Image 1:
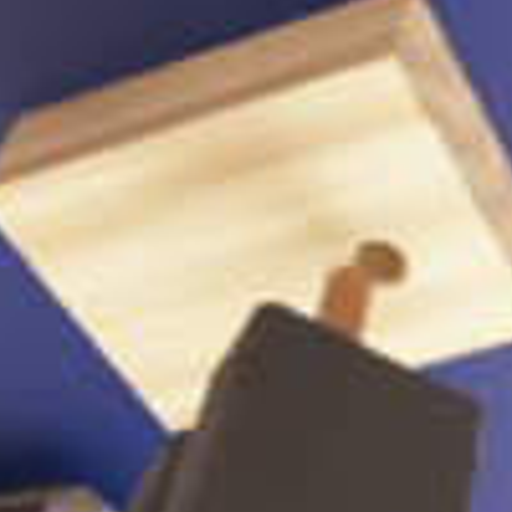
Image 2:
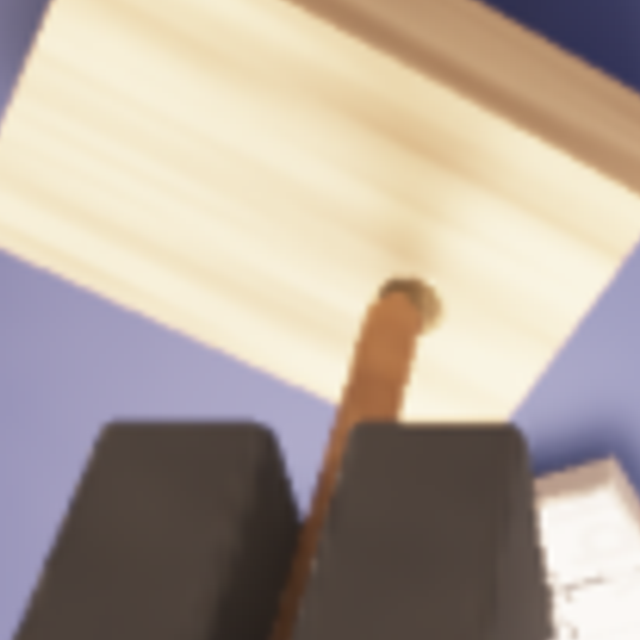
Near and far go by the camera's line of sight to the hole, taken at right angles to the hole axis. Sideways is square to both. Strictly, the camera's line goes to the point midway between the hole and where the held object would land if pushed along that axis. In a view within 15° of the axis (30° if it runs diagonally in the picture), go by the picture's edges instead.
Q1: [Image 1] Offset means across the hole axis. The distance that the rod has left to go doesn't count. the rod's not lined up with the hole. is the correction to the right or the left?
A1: to the right

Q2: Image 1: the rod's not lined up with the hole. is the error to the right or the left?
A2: to the left
